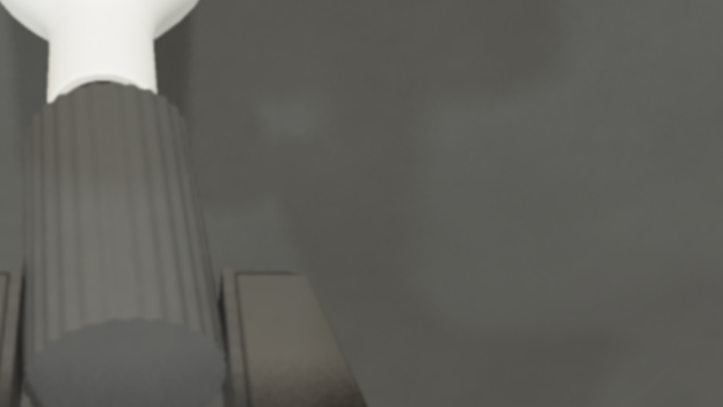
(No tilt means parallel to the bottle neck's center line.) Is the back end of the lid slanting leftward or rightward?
It slants rightward.
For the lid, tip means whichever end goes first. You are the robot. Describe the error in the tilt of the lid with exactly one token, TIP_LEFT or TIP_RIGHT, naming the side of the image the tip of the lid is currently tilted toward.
TIP_LEFT
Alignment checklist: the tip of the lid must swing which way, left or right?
right
